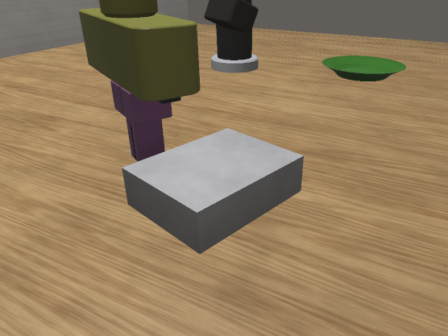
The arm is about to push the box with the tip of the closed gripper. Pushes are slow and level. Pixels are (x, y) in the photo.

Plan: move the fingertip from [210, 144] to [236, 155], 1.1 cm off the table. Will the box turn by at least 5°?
Yes
